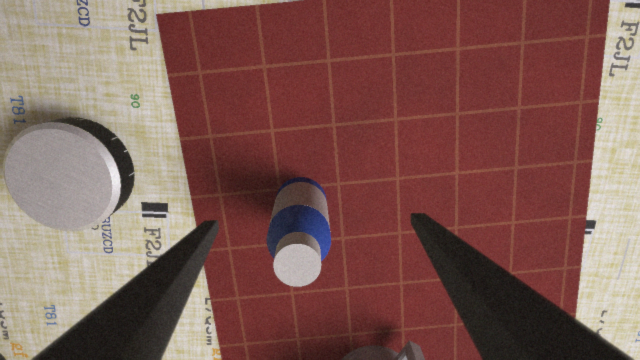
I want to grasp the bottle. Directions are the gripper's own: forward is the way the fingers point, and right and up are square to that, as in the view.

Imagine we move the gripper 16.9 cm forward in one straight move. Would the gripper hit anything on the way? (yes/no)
no

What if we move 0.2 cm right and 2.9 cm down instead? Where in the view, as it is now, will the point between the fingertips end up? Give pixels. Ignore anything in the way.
(322, 292)

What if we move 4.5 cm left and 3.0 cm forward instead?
(207, 197)
